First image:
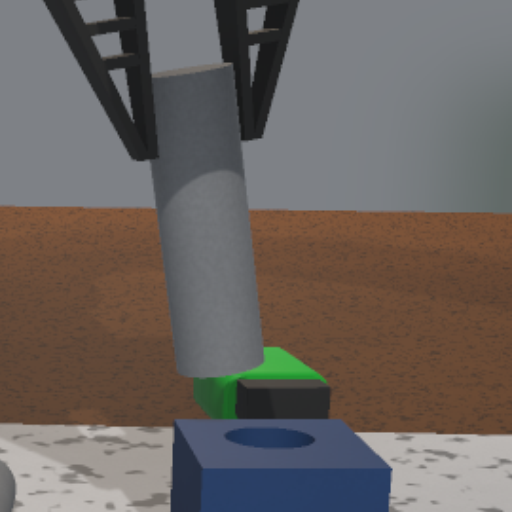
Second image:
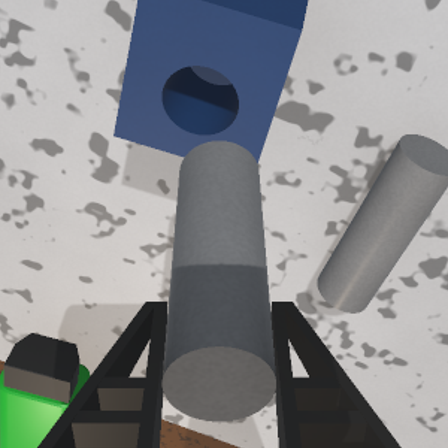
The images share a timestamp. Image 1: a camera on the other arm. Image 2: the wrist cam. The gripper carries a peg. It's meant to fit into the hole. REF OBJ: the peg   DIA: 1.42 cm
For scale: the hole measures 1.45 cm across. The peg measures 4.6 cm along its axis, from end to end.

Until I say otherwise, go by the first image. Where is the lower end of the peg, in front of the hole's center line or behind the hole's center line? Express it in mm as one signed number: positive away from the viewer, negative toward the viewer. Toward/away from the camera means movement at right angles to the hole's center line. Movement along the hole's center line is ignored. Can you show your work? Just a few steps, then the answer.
The first image: leading end at [220, 365], hole at [269, 437]
The second image: leading end at [219, 174], hole at [200, 101]
Let g be the gap along the axis, d the offset away from the first image's camera, and s the offset to the right in the first image
s ≈ -8.5 mm
In the first image it looks 11.3 mm out along the axis: 0.97 g + 0.23 d = 11.3
In the second image it looks 10.6 mm out along the axis: 0.52 g + 0.85 d - 0.06 s = 10.6
Solving: g = 10.3 mm, d = 5.5 mm
Answer: 5.5

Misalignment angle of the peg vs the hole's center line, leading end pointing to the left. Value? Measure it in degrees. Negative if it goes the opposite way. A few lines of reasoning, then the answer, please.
Leading end at [220, 365]
30 mm back along its center line: [198, 177]
If it were straight, that would be at [230, 174]
The difference has a component of 31.2 px to the left
At about 6.47 px/mm, that's 31.2 / 6.47 = 4.8 mm
Its back end leans asin(4.8 / 30) = 9° that way, so its leading end points to the right
Answer: -9

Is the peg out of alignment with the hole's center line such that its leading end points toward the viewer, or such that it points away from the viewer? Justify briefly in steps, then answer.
If it were straight, the peg would be seen about 79° from end-on
It's seen about 75° from end-on
Its back end leans 79 - 75 = 4° toward the viewer, so its leading end points away from the viewer
Answer: Away
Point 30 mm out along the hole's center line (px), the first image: [281, 247]
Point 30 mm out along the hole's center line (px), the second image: [160, 197]
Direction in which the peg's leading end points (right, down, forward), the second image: [0.00, -0.56, 0.83]
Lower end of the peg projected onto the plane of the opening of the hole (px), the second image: [228, 144]
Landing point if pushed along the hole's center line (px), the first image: [217, 427]

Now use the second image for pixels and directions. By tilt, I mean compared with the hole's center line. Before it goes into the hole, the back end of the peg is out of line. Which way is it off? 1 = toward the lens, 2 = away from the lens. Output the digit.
1

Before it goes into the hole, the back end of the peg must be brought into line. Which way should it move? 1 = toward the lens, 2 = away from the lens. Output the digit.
2
